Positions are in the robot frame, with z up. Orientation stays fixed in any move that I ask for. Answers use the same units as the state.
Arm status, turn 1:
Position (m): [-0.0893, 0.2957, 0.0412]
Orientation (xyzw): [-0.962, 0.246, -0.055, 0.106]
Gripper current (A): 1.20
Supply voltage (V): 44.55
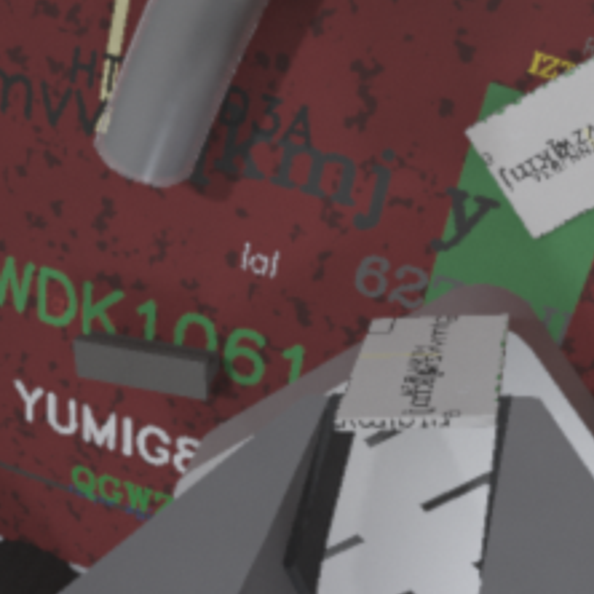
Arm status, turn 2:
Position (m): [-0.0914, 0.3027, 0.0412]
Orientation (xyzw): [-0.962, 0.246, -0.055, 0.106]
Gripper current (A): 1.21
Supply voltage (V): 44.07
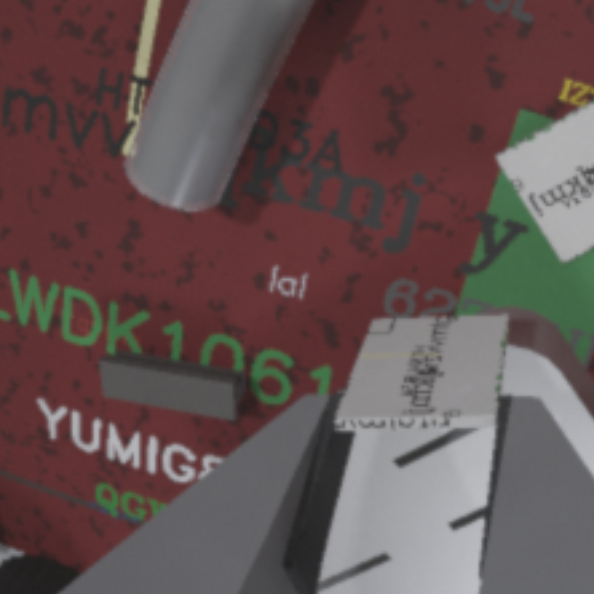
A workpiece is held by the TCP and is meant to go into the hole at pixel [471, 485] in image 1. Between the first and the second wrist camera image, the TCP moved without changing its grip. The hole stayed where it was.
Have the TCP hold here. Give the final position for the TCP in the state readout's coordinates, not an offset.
[-0.0914, 0.3027, 0.0412]

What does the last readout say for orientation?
[-0.962, 0.246, -0.055, 0.106]

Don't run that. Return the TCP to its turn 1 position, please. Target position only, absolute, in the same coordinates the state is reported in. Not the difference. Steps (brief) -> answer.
Now at [-0.0914, 0.3027, 0.0412]
Move by [0.0021, -0.0070, 0.0000]
x: -0.0914 + 0.0021 = -0.0893
y: 0.3027 - 0.0070 = 0.2957
z: 0.0412 + 0.0000 = 0.0412
=> [-0.0893, 0.2957, 0.0412]
